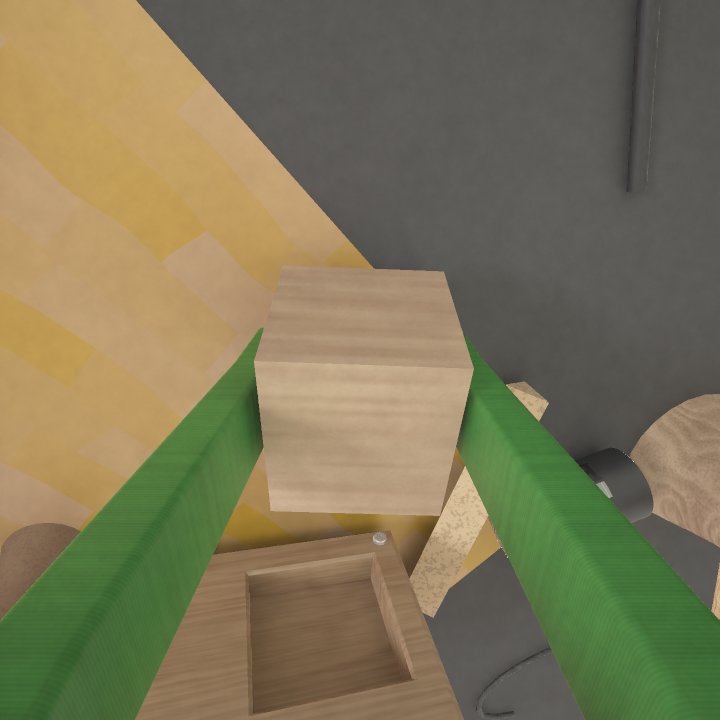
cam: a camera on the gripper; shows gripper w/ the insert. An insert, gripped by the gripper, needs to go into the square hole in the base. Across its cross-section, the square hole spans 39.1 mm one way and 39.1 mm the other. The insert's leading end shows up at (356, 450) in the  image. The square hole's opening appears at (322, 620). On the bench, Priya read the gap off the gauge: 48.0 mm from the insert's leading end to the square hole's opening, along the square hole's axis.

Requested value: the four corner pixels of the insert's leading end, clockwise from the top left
(291, 399), (422, 403), (440, 515), (270, 511)
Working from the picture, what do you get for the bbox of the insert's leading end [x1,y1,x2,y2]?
[270, 399, 440, 515]
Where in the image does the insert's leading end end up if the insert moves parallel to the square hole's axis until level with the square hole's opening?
(348, 581)
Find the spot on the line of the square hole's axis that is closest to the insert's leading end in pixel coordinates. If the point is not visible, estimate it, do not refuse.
(326, 482)
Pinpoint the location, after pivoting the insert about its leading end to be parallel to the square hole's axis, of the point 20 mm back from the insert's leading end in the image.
(360, 382)
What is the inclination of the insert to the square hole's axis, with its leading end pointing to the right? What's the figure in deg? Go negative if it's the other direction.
1
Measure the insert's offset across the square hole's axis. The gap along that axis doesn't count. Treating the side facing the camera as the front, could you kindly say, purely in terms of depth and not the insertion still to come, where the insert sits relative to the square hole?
Behind it
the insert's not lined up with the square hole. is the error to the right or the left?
to the right
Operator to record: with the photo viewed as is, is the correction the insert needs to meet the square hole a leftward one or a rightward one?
Leftward
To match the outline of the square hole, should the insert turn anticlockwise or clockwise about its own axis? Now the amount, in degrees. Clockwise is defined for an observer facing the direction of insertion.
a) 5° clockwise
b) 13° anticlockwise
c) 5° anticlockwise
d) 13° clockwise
b
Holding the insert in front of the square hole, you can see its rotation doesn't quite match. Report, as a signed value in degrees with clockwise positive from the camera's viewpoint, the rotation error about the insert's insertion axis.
+13 degrees
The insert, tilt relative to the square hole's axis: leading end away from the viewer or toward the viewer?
Away
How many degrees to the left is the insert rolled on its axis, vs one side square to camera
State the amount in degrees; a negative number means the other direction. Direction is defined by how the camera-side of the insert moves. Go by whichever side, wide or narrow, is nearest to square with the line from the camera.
-2
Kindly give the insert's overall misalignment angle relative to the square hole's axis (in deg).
11°
